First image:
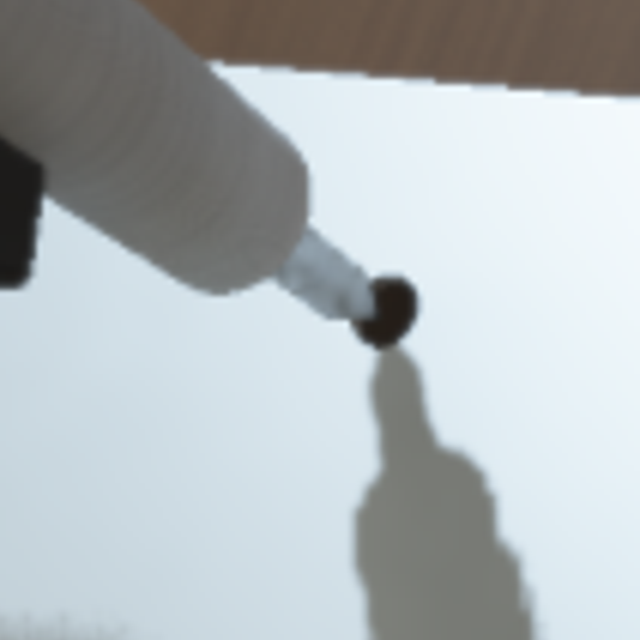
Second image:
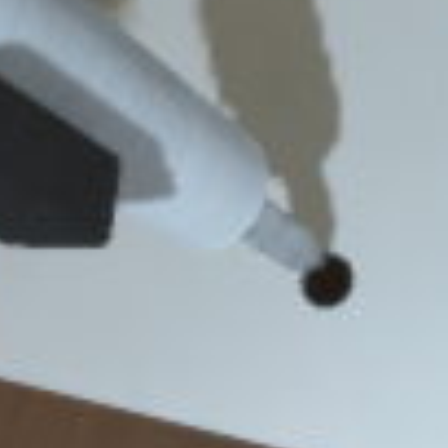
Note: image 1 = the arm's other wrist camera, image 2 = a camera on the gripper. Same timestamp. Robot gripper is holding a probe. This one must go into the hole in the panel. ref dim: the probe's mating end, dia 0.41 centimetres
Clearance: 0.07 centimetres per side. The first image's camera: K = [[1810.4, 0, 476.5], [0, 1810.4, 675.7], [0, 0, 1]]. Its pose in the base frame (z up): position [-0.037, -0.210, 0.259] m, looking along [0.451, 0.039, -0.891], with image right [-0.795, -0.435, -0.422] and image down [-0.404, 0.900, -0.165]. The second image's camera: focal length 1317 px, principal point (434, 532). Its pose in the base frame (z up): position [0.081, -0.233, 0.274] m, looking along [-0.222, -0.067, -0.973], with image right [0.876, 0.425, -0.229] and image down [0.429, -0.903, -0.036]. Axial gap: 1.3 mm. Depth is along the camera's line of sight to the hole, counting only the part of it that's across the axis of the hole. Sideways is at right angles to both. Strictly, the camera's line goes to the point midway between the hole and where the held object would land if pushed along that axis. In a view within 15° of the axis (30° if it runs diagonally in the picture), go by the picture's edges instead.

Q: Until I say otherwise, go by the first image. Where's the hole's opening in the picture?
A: (384, 311)
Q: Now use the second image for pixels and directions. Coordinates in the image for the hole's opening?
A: (326, 280)
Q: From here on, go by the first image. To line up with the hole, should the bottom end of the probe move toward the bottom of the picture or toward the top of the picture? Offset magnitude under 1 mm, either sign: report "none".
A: none
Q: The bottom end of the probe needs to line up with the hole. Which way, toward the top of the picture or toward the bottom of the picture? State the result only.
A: up
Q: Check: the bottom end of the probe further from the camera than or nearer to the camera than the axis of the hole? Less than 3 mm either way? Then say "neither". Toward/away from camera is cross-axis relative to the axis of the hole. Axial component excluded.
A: neither
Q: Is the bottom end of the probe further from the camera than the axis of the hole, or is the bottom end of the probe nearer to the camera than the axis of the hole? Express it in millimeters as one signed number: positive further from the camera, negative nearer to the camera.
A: -1
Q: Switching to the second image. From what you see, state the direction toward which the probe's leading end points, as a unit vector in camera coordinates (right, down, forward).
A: [0.33, 0.10, 0.94]
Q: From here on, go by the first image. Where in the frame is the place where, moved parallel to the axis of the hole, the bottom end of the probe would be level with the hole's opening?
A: (384, 323)
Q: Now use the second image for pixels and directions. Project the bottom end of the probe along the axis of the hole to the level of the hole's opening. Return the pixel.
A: (326, 270)
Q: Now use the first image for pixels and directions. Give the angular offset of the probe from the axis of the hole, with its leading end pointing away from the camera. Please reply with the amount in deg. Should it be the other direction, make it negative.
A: 7
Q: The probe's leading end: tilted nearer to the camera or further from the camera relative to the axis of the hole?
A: further
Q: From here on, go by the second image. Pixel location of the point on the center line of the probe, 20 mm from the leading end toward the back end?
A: (220, 194)
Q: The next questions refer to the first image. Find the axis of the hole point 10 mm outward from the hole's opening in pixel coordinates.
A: (311, 256)
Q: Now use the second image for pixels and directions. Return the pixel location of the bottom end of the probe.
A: (322, 267)
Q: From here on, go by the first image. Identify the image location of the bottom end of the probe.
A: (375, 317)
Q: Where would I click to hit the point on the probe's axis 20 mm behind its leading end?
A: (243, 217)
